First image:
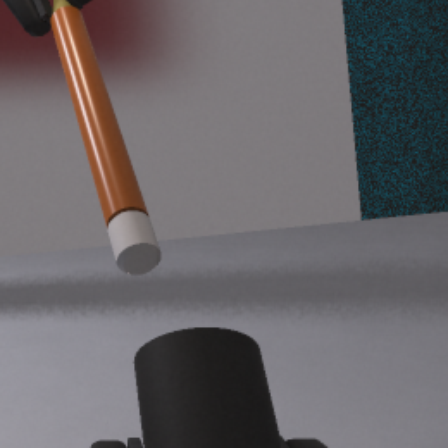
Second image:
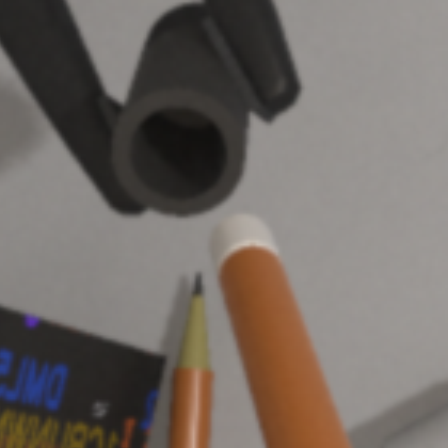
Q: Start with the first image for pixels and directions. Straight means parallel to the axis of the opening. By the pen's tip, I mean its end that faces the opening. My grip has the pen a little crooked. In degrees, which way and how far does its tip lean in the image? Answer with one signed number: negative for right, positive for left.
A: -8°
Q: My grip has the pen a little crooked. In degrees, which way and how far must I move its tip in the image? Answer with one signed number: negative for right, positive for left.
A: 8°
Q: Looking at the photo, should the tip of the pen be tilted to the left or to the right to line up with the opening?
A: To the left.
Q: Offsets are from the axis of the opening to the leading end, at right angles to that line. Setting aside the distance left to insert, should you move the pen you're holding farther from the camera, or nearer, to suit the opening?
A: Nearer
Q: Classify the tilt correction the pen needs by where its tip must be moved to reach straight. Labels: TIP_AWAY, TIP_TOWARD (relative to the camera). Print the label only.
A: TIP_AWAY
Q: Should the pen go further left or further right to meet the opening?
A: right
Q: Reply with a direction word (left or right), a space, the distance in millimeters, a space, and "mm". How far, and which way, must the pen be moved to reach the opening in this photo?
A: right 6.5 mm
